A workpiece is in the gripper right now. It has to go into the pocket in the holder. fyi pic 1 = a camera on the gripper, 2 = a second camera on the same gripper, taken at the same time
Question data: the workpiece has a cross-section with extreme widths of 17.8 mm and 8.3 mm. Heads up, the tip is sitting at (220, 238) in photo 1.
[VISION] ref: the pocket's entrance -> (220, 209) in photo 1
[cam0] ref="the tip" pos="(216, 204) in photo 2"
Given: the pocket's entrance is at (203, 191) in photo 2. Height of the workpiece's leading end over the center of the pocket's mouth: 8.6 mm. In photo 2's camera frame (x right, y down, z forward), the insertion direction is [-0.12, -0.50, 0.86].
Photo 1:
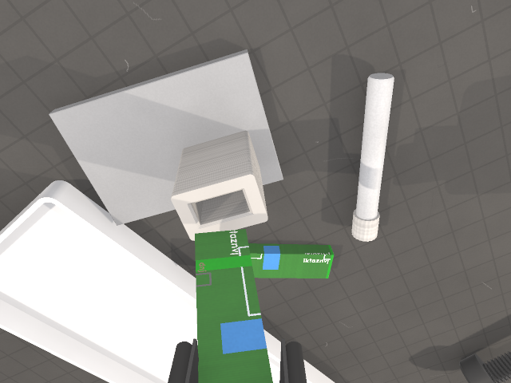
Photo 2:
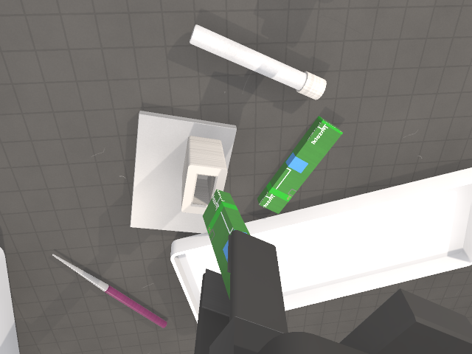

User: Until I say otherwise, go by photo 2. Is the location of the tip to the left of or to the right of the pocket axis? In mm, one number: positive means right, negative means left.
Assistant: 5.9
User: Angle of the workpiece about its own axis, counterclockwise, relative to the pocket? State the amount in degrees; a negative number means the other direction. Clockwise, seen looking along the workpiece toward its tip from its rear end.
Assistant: -16
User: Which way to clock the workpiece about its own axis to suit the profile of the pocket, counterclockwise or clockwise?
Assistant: Counterclockwise
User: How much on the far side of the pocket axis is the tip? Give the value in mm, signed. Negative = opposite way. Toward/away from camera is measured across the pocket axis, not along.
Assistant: 3.7
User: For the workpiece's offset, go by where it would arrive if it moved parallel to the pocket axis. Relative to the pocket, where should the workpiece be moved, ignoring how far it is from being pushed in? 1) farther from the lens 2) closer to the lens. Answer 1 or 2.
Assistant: 2
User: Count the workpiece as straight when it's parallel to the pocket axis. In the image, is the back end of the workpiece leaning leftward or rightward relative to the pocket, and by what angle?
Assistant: Rightward, 8°
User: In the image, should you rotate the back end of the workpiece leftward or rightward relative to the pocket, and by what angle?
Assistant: Leftward, 8°
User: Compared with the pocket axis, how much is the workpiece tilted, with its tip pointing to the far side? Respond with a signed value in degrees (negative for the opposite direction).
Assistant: 0
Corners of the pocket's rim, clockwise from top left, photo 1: (190, 205), (242, 191), (250, 213), (200, 226)
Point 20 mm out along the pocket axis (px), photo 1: (219, 244)
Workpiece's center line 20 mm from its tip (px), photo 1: (225, 284)
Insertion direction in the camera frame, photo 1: [-0.07, -0.52, 0.85]
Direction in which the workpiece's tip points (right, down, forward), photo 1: [-0.14, -0.62, 0.77]
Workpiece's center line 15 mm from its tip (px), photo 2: (222, 220)
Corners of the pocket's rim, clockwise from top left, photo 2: (197, 175), (215, 177), (209, 206), (192, 204)
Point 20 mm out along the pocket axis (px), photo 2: (205, 212)
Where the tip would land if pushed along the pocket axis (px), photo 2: (214, 195)
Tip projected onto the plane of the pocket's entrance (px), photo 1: (221, 224)
